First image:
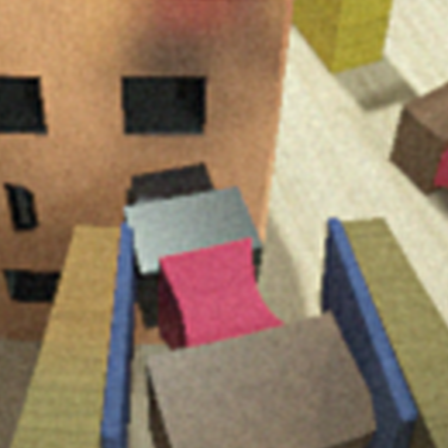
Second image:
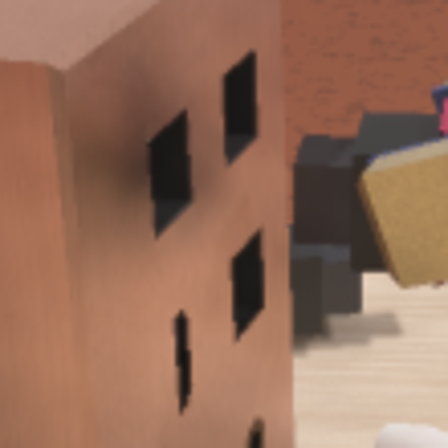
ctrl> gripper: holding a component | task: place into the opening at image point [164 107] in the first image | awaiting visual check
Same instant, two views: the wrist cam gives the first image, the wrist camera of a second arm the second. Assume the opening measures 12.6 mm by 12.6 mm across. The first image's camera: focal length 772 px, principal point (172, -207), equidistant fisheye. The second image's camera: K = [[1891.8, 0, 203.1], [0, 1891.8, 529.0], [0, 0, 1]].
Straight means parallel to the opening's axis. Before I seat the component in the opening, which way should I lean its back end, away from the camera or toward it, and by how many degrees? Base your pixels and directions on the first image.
Toward the camera, by 2 degrees.

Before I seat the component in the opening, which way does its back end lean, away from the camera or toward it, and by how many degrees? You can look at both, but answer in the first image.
Away from the camera, by 2 degrees.
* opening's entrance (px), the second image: (240, 108)
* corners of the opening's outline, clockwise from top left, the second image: (222, 78), (254, 49), (257, 136), (226, 167)
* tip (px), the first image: (167, 190)
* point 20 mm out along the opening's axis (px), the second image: (379, 119)
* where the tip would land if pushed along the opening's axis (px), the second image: (244, 183)
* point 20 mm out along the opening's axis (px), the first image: (167, 204)

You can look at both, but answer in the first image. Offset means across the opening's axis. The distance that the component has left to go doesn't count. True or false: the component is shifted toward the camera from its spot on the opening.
False

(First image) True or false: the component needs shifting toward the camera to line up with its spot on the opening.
True
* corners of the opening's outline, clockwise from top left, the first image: (122, 78), (205, 77), (203, 133), (124, 135)
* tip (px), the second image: (297, 188)
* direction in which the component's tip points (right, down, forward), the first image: [-0.25, -0.36, 0.90]
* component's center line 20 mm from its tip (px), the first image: (202, 292)
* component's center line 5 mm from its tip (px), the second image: (333, 190)
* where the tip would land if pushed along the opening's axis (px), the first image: (166, 154)

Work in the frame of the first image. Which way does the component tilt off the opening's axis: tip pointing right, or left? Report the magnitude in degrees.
12° left

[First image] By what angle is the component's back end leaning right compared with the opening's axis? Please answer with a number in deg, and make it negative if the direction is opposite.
12

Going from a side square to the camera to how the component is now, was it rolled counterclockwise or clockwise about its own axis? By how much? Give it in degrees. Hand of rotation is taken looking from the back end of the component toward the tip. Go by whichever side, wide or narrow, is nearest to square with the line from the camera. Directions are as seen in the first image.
11° clockwise
